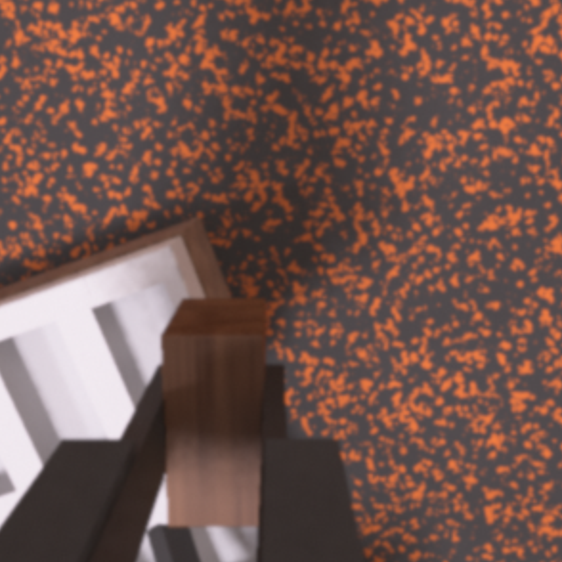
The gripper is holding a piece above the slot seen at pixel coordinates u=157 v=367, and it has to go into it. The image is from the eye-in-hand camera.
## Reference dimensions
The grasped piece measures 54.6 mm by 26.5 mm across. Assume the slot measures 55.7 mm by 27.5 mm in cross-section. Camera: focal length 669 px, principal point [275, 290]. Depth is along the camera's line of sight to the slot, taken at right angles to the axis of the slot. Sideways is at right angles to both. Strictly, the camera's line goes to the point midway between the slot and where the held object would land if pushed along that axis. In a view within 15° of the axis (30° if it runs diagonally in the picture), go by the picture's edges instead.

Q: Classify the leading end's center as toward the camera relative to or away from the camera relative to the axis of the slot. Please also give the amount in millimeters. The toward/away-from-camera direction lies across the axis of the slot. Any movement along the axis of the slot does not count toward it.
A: toward, 12.6 mm
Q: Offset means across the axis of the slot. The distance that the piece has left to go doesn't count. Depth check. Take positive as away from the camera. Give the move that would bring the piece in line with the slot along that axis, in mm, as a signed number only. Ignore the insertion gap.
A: +12.6
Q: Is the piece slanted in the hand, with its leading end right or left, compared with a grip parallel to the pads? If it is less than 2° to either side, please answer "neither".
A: neither
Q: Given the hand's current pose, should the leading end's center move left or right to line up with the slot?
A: left
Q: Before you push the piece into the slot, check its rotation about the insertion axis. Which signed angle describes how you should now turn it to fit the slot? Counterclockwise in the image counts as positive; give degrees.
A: +20°
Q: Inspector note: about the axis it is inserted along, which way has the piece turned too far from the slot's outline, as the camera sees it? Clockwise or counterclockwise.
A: clockwise
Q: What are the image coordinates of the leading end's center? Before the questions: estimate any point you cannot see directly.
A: [225, 378]
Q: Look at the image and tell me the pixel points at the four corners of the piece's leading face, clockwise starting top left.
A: [184, 299], [263, 299], [264, 453], [189, 453]
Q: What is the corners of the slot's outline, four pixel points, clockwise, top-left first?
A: [90, 308], [163, 282], [221, 424], [151, 447]
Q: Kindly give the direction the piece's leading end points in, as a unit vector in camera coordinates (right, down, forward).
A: [0.00, -0.22, 0.98]
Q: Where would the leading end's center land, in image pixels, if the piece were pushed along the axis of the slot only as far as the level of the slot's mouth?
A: [230, 362]
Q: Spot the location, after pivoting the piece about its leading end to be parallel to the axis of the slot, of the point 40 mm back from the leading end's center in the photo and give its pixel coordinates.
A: [210, 431]
